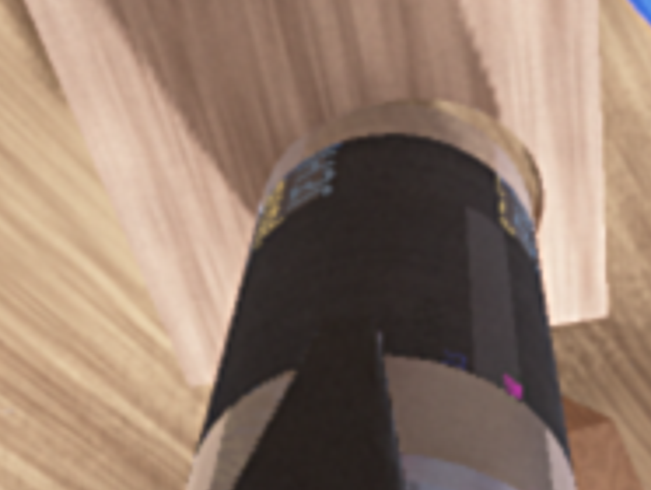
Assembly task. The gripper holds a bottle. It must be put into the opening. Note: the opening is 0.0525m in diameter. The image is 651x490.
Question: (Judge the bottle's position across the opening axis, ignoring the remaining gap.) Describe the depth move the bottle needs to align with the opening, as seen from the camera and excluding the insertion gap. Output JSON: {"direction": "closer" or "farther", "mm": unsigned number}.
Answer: {"direction": "farther", "mm": 3}
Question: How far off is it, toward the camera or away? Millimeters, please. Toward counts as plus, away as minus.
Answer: +3 mm
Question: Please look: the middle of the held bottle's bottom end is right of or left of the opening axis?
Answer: Left
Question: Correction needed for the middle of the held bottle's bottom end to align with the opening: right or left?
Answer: Right
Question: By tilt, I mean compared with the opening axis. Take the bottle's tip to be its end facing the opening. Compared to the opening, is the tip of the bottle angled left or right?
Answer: Right.
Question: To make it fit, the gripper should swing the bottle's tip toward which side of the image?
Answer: Left
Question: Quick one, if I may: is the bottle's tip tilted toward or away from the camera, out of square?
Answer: Away
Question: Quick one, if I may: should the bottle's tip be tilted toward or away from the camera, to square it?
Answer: Toward
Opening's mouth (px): x=409, y=215
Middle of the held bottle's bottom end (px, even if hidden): x=396, y=228
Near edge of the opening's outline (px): x=394, y=100
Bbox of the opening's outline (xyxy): [273, 99, 543, 313]
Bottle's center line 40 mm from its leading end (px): x=391, y=345
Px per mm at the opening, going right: 5.2
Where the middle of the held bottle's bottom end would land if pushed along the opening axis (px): x=393, y=206
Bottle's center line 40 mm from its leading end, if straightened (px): x=417, y=384
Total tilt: 14°
